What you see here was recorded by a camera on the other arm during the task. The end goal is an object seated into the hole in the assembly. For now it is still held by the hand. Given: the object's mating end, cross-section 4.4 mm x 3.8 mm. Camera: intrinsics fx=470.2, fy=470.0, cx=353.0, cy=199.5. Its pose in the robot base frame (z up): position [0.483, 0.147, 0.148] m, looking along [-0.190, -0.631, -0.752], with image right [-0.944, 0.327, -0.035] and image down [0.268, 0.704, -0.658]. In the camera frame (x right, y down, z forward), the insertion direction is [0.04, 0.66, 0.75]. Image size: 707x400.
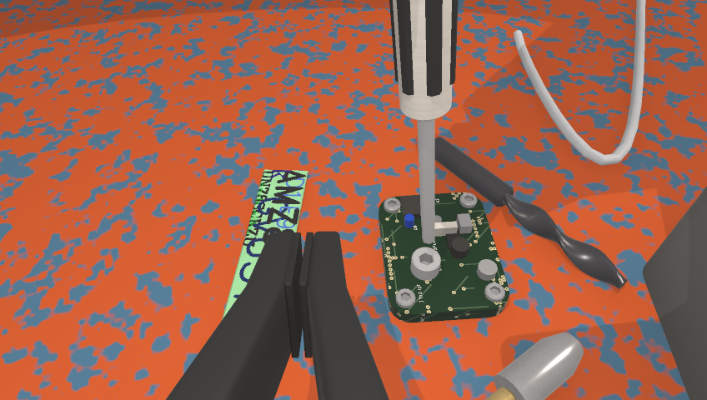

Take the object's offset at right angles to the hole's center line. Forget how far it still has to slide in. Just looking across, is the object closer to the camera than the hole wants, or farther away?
farther away
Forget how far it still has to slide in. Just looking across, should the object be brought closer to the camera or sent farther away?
closer
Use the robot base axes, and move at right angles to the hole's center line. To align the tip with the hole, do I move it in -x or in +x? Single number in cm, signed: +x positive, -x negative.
+0.1
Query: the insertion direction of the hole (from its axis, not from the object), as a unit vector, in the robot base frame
[0.00, 0.00, -1.00]
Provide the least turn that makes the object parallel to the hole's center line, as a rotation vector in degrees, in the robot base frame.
[-3, -5, 0]
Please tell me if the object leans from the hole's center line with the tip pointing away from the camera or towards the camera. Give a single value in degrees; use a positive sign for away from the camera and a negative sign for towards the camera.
0
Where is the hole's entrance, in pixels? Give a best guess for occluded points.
[426, 258]
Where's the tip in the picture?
[428, 239]
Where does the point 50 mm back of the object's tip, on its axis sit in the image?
[425, 119]
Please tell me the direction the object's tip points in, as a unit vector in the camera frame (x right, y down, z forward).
[0.13, 0.67, 0.73]
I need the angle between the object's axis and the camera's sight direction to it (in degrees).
37°
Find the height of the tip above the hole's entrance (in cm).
0.9 cm
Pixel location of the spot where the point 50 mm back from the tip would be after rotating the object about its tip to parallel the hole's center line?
[445, 120]
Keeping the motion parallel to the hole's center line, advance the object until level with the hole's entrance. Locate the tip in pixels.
[426, 254]
